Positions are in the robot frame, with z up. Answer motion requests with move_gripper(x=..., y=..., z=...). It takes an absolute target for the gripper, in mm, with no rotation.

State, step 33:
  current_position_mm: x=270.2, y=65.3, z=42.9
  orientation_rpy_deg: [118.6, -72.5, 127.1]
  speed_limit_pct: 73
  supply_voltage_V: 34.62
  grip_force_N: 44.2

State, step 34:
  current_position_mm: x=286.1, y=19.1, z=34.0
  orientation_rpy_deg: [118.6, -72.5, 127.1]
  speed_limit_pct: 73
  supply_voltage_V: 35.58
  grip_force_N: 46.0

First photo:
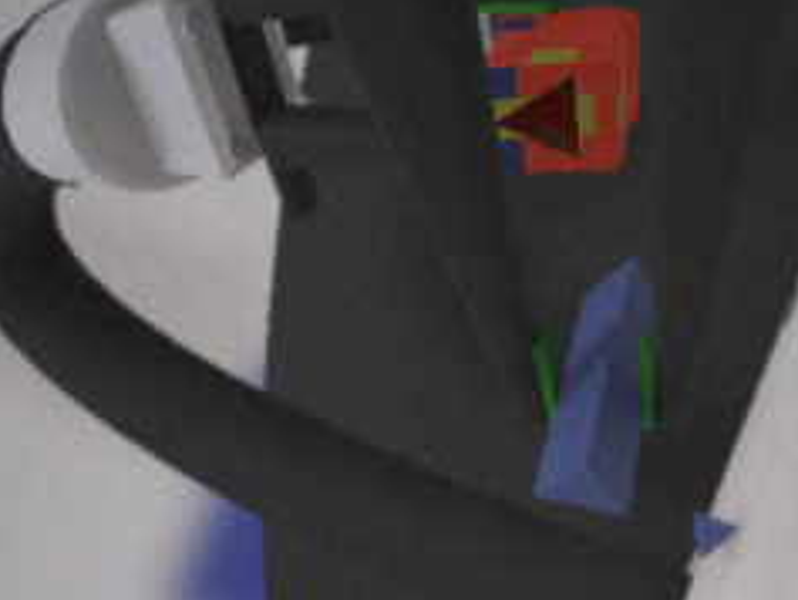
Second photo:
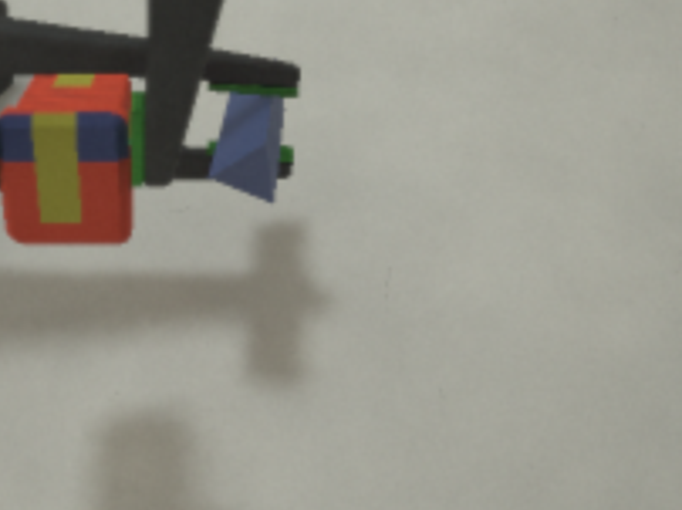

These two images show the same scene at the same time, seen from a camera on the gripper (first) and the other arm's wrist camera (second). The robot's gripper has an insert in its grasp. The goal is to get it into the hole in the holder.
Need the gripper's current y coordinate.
19.1 mm
